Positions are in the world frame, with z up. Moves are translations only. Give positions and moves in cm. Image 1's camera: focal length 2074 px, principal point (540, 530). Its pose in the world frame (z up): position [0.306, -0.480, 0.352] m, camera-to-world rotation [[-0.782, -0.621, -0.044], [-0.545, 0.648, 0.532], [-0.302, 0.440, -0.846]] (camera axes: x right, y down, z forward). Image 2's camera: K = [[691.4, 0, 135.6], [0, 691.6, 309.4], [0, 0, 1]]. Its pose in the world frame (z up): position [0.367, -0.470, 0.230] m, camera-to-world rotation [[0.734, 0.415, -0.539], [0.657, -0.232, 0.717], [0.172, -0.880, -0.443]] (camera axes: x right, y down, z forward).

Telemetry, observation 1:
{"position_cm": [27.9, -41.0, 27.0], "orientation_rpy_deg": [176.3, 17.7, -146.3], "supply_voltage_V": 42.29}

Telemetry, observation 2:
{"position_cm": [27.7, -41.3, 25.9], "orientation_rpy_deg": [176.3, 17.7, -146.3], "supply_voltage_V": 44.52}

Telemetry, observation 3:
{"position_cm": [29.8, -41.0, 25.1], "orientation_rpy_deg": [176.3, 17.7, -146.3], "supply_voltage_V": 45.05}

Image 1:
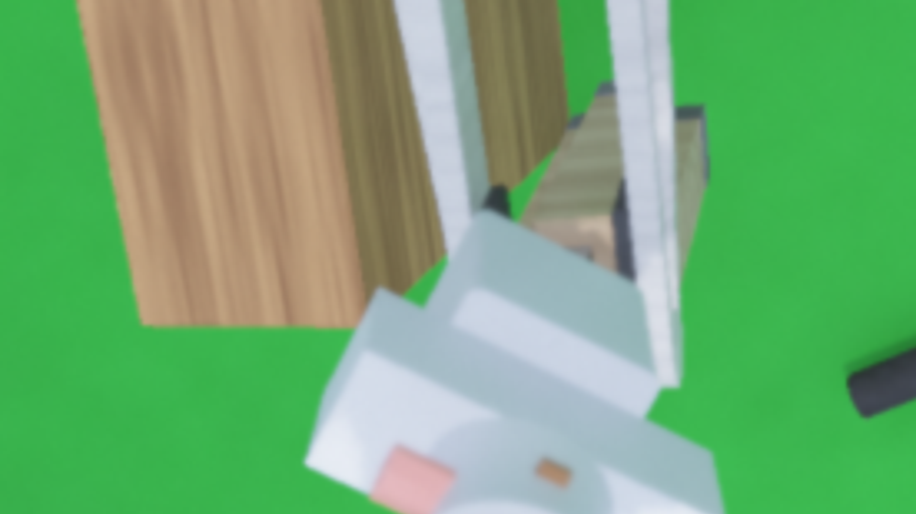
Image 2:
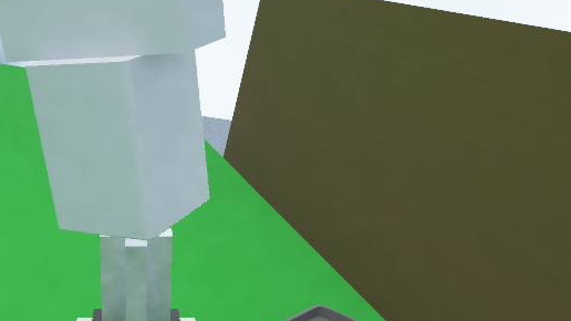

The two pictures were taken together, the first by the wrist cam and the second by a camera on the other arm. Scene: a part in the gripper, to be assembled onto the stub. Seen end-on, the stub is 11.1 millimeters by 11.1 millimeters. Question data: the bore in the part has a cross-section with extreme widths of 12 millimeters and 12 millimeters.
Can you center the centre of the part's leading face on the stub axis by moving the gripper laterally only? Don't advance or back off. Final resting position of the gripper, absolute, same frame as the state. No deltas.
[29.2, -40.3, 25.1]
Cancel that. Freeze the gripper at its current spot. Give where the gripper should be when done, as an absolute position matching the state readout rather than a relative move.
[29.8, -41.0, 25.1]
